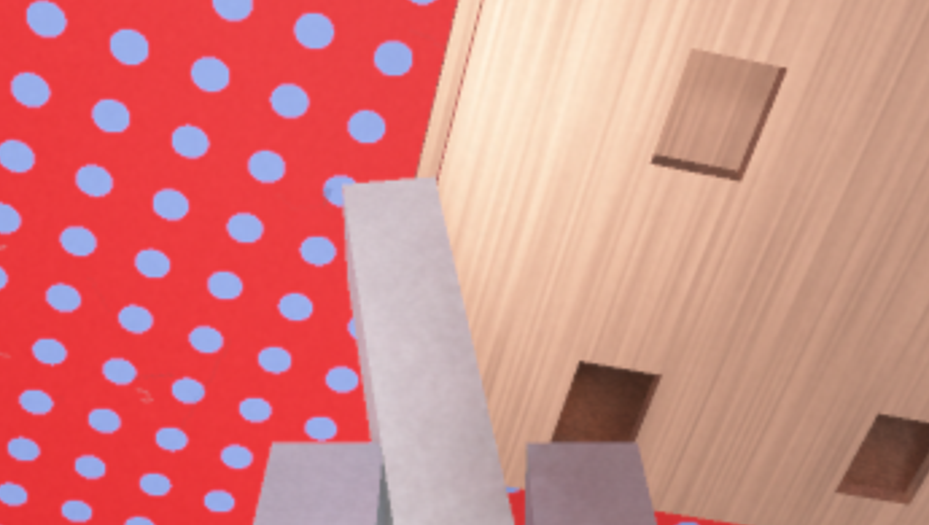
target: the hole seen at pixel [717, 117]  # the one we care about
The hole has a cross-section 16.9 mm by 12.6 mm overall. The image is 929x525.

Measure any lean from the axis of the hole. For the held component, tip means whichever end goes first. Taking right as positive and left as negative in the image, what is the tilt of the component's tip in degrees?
-8°

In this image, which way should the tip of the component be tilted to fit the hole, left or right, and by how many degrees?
Right, 8 degrees

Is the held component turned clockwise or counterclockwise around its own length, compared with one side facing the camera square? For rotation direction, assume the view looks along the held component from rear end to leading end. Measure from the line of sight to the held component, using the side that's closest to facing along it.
Clockwise

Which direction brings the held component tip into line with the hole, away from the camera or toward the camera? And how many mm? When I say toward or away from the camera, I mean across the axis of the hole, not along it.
Toward, 10.1 mm

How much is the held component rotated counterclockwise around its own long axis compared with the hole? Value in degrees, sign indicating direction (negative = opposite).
13

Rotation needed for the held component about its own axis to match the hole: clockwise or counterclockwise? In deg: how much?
Clockwise, 13°

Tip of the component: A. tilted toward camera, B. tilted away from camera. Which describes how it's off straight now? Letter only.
A

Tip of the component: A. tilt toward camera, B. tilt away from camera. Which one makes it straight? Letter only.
B
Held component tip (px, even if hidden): (389, 226)
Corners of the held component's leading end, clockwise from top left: (347, 185), (429, 178), (429, 265), (352, 272)
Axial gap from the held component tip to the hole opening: 1.7 mm
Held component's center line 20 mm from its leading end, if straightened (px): (383, 317)
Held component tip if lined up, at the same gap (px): (719, 124)
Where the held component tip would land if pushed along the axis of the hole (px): (390, 219)
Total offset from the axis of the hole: 44.8 mm
